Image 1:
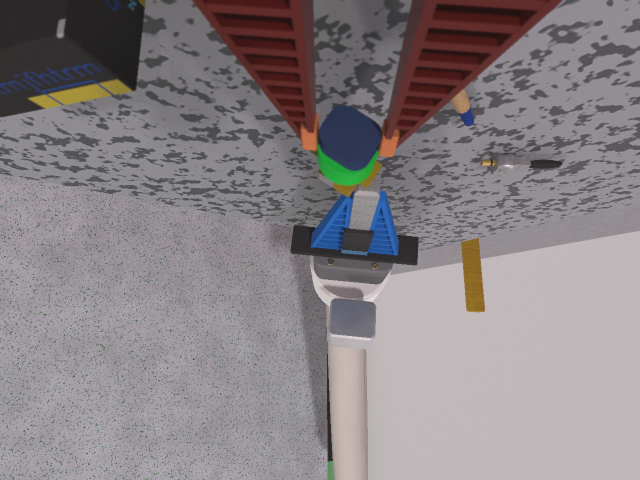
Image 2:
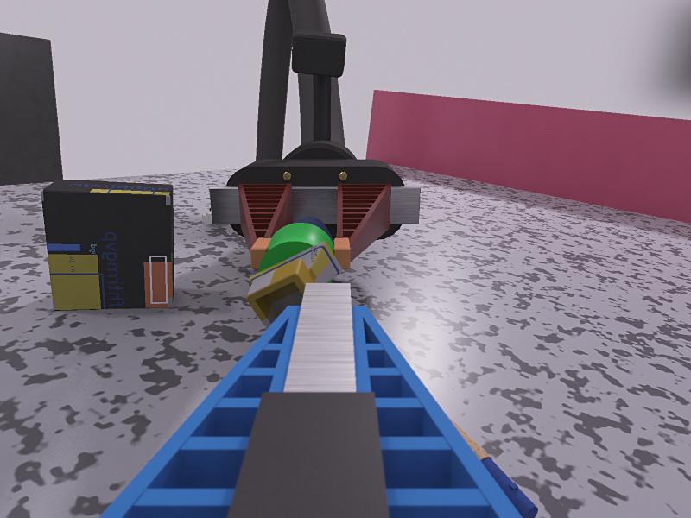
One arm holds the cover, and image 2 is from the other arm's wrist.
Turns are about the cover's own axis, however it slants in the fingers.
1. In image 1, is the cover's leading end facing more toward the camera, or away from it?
Away
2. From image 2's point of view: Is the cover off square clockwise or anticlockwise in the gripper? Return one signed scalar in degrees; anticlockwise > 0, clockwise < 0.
+28
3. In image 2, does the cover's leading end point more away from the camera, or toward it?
Toward
